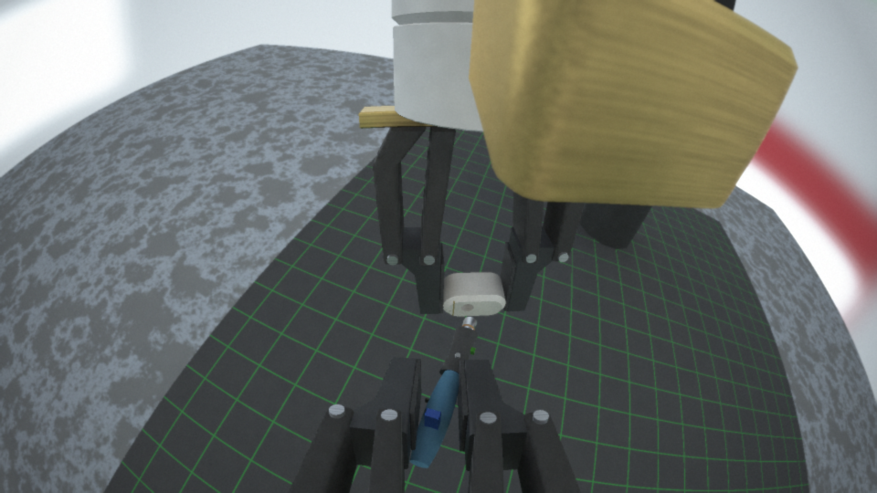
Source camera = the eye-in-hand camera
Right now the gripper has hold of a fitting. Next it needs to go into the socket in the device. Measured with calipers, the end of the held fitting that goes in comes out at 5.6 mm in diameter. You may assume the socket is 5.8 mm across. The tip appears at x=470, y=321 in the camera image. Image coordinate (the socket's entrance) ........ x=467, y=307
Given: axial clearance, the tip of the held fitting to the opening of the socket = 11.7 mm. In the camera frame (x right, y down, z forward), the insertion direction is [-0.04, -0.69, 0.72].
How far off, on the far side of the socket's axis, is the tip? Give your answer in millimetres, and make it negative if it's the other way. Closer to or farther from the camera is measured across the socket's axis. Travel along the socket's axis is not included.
-6.2
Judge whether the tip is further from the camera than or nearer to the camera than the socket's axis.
nearer
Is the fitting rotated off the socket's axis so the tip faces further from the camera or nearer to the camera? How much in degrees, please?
further, 10.7 deg
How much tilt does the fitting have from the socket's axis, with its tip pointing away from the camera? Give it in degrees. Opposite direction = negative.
10.7
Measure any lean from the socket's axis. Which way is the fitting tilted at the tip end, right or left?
Right
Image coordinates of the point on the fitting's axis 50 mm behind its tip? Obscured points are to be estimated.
x=434, y=422
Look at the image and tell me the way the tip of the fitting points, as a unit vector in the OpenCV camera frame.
[0.30, -0.56, 0.78]
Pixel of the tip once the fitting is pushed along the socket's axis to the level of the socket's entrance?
x=468, y=299
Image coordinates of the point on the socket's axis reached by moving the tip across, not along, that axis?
x=469, y=328
